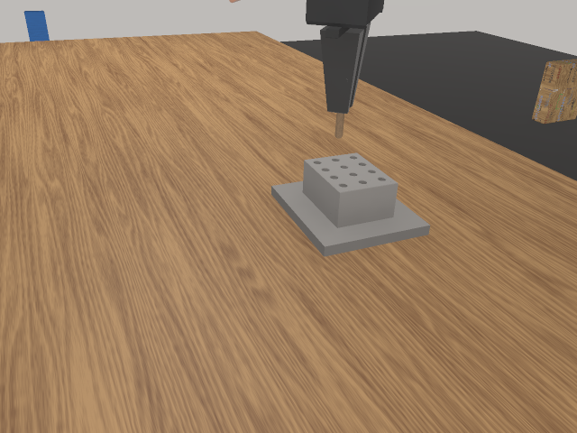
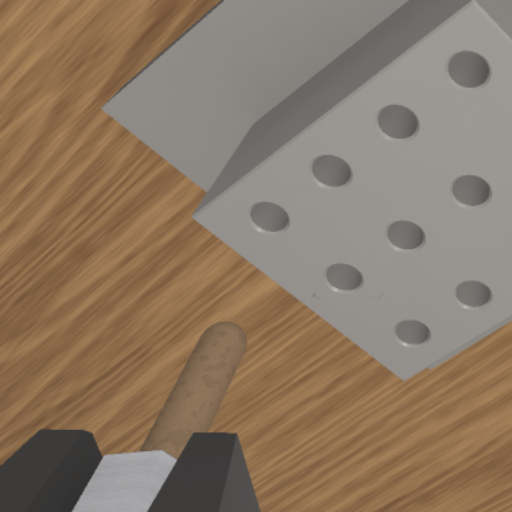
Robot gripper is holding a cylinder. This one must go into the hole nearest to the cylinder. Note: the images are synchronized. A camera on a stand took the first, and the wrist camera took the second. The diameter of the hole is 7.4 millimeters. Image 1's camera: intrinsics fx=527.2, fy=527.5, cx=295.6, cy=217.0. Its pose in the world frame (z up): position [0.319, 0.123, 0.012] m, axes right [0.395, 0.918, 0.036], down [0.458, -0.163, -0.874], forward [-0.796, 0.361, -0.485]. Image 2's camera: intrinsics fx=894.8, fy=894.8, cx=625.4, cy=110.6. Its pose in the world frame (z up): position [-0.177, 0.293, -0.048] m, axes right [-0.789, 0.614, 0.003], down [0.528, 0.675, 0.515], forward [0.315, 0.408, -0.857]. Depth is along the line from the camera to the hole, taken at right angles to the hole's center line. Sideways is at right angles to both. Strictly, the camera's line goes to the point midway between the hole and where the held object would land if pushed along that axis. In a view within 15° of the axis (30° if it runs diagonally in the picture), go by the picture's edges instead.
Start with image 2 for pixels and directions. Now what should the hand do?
Move the cylinder 3.2 mm right and 4.1 mm towards the camera. Then push it straight in.
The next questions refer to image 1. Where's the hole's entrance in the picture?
(334, 177)
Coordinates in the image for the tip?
(338, 138)
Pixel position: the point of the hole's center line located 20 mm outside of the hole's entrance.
(335, 156)
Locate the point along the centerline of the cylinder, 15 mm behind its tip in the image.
(339, 121)
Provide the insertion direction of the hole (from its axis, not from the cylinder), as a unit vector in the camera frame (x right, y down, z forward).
[-0.04, 0.87, 0.49]
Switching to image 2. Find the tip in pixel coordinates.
(230, 328)
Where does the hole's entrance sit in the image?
(330, 172)
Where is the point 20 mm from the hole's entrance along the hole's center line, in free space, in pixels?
(298, 238)
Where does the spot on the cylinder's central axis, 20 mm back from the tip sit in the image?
(177, 434)
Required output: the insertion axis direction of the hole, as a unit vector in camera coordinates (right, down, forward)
[0.00, -0.52, 0.86]
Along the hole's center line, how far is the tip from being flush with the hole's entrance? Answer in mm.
39.7 mm
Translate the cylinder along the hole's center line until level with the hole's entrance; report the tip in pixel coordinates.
(307, 180)
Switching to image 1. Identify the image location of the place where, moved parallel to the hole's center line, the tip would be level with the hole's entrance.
(335, 179)
